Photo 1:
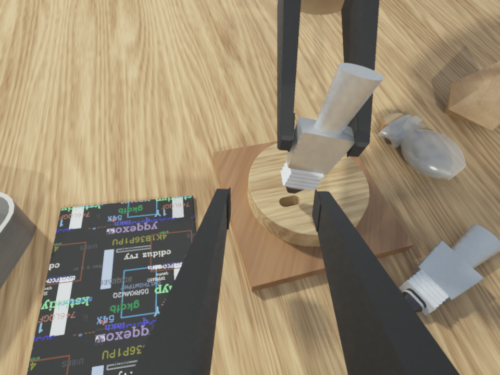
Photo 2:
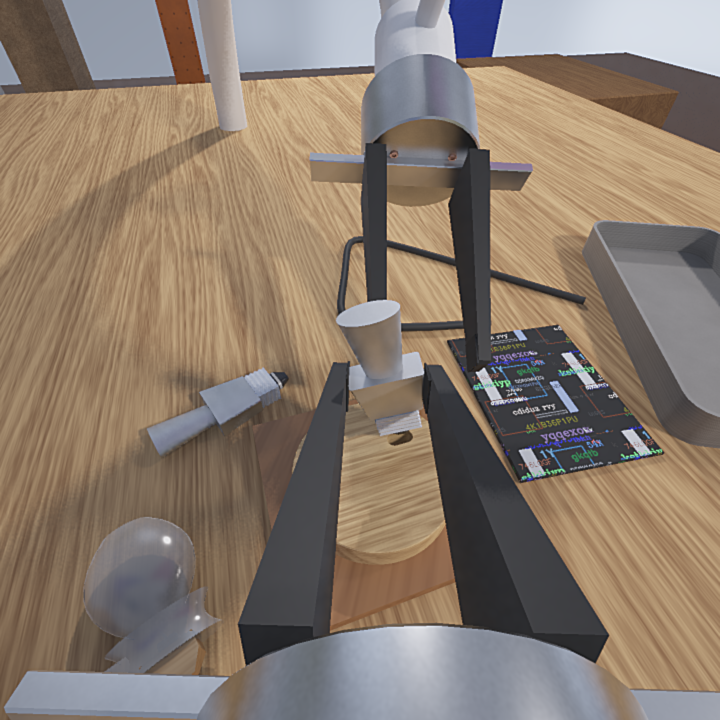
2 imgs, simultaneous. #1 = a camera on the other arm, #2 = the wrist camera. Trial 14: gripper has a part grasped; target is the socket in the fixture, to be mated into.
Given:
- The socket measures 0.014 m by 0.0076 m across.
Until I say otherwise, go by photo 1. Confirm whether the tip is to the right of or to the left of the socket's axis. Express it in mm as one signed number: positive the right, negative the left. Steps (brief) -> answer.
Tip at [291, 191], socket at [289, 201]
Gap along the axis ≈ 8.5 mm
Pushed straight in, it lands at [289, 199]
Its miss has a component of 0.6 px to the left
Scale that way ≈ 1.57 px/mm
Offset = 0.6 / 1.57 = 0.4 mm
Answer: -0.4

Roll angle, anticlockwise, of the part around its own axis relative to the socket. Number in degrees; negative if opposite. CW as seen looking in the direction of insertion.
-13

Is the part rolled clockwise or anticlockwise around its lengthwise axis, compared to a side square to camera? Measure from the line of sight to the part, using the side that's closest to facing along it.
Anticlockwise

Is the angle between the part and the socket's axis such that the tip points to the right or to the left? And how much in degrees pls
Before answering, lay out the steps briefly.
Tip at [291, 191]
50 mm back along its center line: [327, 130]
If it were straight, that would be at [306, 132]
The difference has a component of 19.9 px to the right
At about 1.98 px/mm, that's 19.9 / 1.98 = 10.1 mm
Its tail end leans asin(10.1 / 50) = 12° that way, so its tip points to the left
Answer: Left, 12°

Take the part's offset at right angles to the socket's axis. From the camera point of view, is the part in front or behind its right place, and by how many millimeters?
Behind, 1.5 mm

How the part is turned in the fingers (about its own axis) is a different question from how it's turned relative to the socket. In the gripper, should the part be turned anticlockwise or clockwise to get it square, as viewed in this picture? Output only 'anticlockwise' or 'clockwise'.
clockwise

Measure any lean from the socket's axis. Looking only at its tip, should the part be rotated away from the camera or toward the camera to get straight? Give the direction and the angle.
Away from the camera, 8°

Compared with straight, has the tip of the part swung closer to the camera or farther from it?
closer
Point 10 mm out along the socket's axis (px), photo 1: [291, 191]
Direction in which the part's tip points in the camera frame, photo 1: [-0.28, 0.64, 0.72]
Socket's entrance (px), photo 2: [399, 437]
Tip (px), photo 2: [401, 431]
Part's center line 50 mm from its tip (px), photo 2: [384, 372]
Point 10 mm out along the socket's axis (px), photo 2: [401, 426]
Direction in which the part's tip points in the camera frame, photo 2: [0.22, 0.62, 0.76]
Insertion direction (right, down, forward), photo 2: [-0.01, 0.70, 0.72]
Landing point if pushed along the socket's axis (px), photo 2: [400, 440]
